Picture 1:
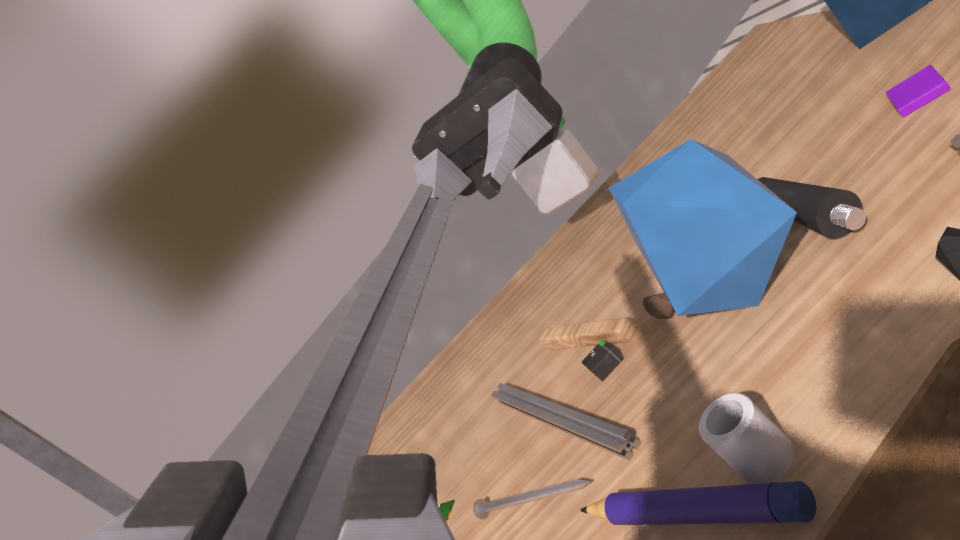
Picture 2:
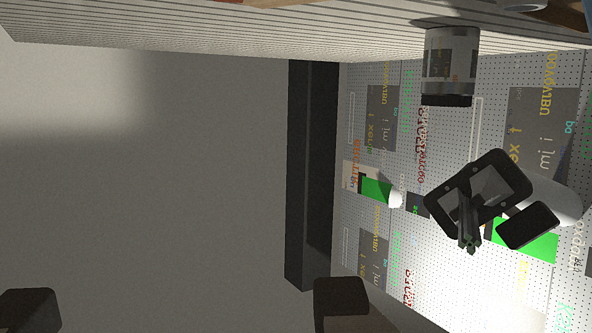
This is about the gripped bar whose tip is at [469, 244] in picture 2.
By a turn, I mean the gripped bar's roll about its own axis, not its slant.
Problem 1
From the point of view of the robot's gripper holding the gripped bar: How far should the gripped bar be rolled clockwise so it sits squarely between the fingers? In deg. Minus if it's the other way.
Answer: -18.6

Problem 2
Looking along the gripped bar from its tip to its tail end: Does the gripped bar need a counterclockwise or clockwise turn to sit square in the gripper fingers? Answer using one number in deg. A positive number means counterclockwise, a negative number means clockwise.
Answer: -18.6

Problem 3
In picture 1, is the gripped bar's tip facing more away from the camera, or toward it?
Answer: Away

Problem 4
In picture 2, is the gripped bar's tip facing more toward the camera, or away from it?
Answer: Toward
